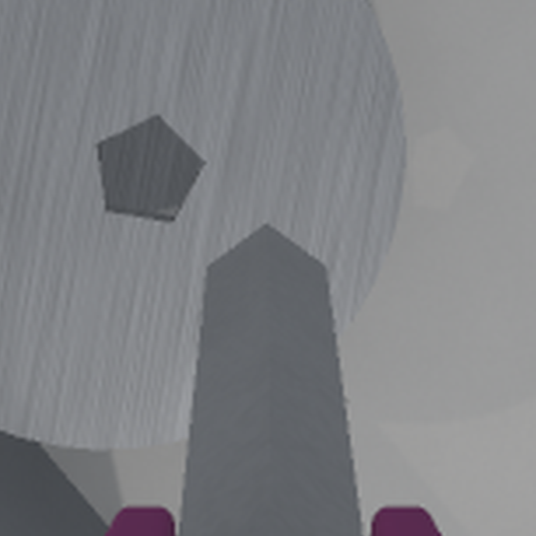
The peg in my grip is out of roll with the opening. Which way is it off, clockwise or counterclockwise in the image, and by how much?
Counterclockwise, by 10°.
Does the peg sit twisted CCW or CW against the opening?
It sits twisted 10° CCW.
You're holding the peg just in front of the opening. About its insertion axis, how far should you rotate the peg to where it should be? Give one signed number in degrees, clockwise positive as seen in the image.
+10°
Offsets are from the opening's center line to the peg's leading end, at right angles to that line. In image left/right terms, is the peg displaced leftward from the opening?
No
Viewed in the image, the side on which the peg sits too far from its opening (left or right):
Right
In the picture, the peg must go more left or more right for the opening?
More left
